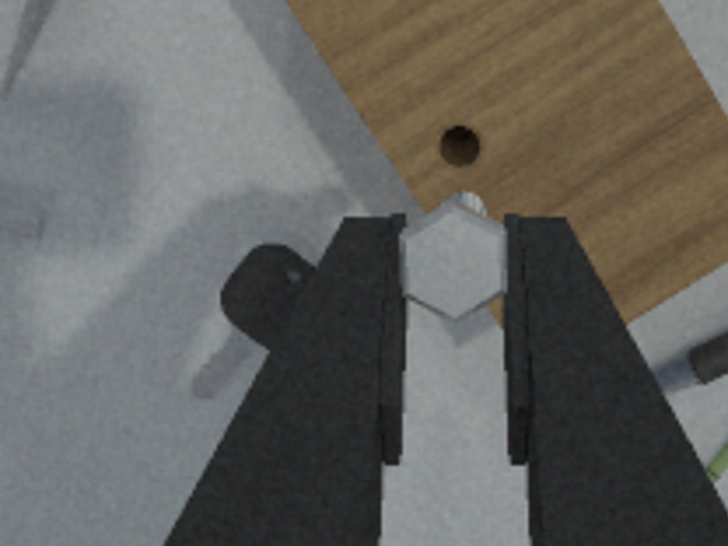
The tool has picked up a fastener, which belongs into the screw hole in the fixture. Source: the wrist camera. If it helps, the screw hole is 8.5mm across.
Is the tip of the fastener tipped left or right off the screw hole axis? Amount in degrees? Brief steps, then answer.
Tip at (462, 214)
50 mm back along its center line: (454, 261)
If it were straight, that would be at (465, 310)
The difference has a component of 11.6 px left
At about 8.27 px/mm, that's 11.6 / 8.27 = 1.4 mm
Its back end leans asin(1.4 / 50) = 2° that way, so its tip points right
=> Right, 2°

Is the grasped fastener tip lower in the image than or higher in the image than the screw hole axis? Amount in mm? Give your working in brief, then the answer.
Tip at (462, 214), screw hole at (459, 147)
Gap along the axis ≈ 36.3 mm
Pushed straight in, it lands at (461, 172)
Its miss has a component of 24.5 px down in the image
Scale that way ≈ 4.87 px/mm
Offset = 24.5 / 4.87 = 5.0 mm
=> Lower, 5.0 mm

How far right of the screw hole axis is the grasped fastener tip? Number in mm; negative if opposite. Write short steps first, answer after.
Tip at (462, 214), screw hole at (459, 147)
Gap along the axis ≈ 36.3 mm
Pushed straight in, it lands at (461, 172)
Its miss has a component of 1.8 px right
Scale that way ≈ 4.96 px/mm
Offset = 1.8 / 4.96 = 0.4 mm
=> 0.4

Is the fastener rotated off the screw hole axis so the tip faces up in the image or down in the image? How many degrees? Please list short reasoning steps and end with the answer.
Tip at (462, 214)
50 mm back along its center line: (454, 261)
If it were straight, that would be at (465, 310)
The difference has a component of 48.7 px up in the image
At about 7.86 px/mm, that's 48.7 / 7.86 = 6.2 mm
Its back end leans asin(6.2 / 50) = 7° that way, so its tip points down in the image
=> Down, 7°
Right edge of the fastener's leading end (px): (485, 214)
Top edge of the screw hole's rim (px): (459, 126)
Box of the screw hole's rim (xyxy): [438, 126, 480, 168]
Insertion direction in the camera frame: [0.00, -0.16, 0.99]
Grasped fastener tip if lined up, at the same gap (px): (460, 185)
